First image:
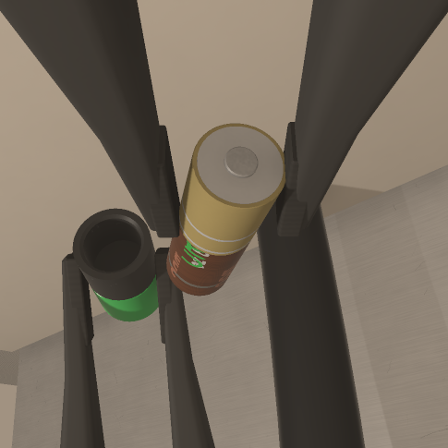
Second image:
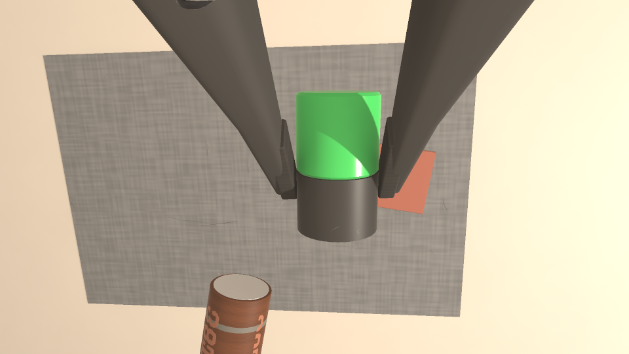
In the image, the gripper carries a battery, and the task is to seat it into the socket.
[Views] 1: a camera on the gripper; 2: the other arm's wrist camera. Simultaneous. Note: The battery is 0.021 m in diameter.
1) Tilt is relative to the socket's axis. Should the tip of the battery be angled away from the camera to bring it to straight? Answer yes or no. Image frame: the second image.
no

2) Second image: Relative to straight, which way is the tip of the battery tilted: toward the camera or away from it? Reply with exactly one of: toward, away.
away

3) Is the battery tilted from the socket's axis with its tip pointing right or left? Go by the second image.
Right

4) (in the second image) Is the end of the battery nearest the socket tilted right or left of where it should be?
right

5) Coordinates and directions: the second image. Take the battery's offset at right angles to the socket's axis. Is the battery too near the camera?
Yes

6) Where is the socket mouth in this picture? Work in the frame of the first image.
(111, 242)

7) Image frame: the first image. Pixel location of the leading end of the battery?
(198, 264)

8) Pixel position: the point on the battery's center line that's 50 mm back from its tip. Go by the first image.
(224, 201)

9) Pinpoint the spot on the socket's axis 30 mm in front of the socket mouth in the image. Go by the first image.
(94, 202)

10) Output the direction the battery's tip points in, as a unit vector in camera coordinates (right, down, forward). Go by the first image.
[-0.12, 0.42, 0.90]

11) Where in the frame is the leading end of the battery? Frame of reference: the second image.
(241, 285)

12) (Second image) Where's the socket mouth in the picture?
(336, 226)

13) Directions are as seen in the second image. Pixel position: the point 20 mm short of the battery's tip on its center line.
(232, 339)

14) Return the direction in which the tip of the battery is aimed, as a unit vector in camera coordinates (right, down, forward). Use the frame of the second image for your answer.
[0.18, -0.97, -0.15]

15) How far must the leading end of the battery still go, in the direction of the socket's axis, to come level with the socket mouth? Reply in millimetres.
15.6 mm

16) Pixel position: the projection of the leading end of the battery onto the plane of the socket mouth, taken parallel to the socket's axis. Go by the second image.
(239, 243)

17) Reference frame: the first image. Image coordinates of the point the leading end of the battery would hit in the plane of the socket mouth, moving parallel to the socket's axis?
(200, 282)
